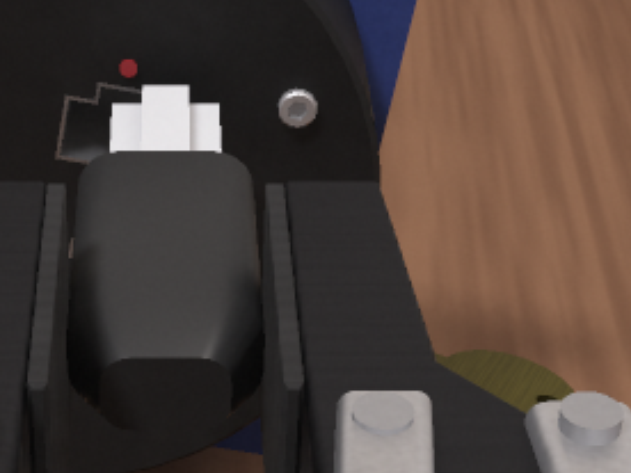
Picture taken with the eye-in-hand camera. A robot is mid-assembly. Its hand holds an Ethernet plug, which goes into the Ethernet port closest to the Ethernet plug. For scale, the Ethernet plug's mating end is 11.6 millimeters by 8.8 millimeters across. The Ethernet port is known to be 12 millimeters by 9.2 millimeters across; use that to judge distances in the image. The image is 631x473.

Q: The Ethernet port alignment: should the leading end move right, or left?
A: Left
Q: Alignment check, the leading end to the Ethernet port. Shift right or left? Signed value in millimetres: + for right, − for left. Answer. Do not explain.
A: -5.3
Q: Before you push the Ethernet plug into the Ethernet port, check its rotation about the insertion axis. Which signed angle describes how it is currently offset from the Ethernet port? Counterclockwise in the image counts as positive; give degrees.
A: +10°
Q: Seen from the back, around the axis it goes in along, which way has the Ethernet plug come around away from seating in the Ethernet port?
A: Counterclockwise
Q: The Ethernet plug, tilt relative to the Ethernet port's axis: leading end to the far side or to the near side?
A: Near side
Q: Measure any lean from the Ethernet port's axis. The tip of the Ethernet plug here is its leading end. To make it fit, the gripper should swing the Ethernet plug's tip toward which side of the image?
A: Right
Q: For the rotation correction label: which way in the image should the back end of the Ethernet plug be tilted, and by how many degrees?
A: Left, 3°
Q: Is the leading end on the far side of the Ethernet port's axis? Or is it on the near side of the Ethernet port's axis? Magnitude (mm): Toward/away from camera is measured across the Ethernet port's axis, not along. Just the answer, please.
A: Near side, 3.7 mm
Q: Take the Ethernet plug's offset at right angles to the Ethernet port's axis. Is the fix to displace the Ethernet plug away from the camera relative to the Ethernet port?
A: Yes
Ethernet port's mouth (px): (116, 136)
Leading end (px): (165, 129)
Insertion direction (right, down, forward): [0.04, -0.46, 0.89]
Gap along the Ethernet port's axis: 5.0 mm
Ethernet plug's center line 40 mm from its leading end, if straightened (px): (149, 301)
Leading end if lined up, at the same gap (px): (113, 154)
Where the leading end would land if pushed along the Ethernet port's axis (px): (167, 112)
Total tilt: 6°
